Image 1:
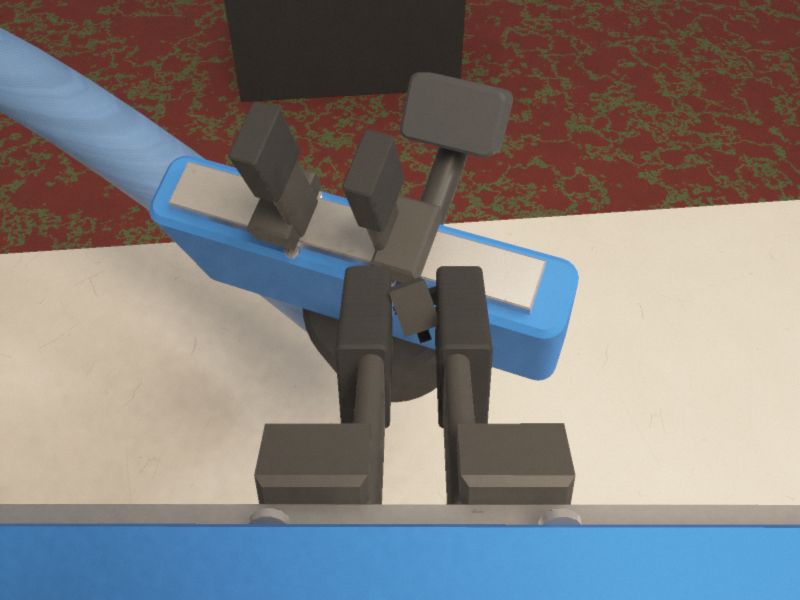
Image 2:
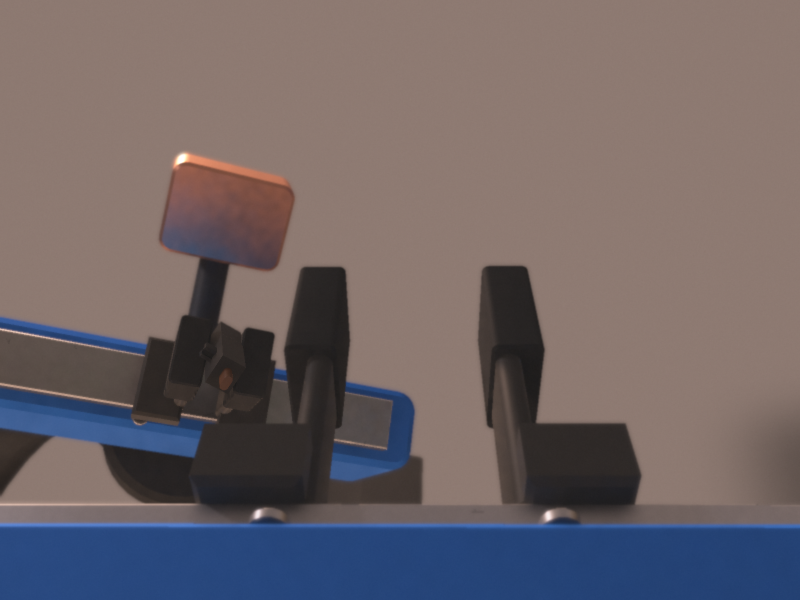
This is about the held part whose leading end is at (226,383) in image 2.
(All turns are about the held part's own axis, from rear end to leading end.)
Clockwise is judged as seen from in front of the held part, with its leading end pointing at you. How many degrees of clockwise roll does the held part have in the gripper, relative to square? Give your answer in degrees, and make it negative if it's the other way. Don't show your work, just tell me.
19
